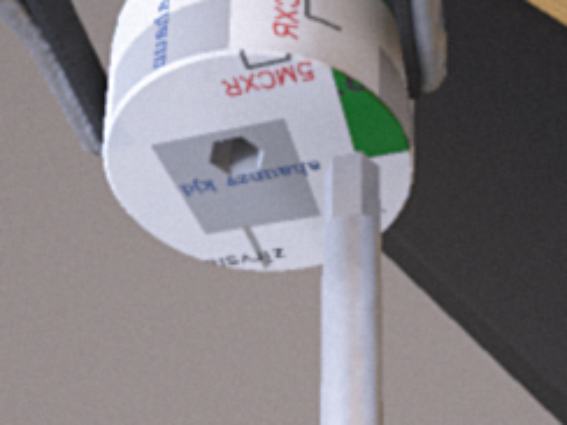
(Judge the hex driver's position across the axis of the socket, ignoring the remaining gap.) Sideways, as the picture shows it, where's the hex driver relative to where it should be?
Too far right
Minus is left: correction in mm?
-16 mm
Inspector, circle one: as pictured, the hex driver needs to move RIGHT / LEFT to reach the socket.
Left
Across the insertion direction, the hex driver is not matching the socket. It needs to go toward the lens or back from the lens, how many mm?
Back from the lens, 5 mm.
